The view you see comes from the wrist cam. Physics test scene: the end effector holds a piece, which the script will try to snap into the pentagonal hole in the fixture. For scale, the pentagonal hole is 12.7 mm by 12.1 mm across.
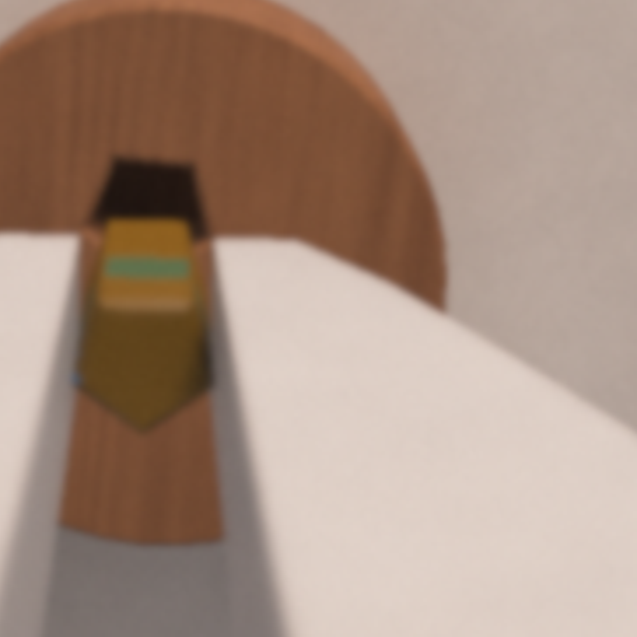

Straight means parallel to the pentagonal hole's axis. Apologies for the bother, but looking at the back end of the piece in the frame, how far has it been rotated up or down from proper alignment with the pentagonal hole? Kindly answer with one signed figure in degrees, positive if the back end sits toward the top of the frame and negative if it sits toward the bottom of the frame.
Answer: +2°

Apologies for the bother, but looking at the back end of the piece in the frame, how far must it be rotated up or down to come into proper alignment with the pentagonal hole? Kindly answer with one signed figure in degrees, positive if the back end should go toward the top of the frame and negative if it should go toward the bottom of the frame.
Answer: -2°

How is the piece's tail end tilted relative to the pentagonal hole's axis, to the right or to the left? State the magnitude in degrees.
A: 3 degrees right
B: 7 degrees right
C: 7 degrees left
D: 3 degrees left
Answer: A

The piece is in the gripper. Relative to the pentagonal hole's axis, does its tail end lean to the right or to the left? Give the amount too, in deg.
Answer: right, 3 degrees

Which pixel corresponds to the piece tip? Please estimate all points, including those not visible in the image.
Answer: (145, 270)

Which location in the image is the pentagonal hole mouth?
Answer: (148, 215)

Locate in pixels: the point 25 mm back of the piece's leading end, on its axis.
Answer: (144, 345)

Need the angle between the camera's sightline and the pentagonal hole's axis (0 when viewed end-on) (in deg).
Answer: 14 degrees

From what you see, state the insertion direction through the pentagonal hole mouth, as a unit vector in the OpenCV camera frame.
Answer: [0.05, -0.28, 0.96]

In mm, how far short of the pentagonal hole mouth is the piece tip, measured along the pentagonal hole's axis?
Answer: Can't tell exactly from nearly end-on: about 13 to 31 mm. A look from the side would help.

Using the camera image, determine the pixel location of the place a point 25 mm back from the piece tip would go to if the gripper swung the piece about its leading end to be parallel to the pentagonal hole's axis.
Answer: (129, 354)

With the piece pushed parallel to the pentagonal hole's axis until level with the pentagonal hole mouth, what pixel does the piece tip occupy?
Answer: (156, 218)
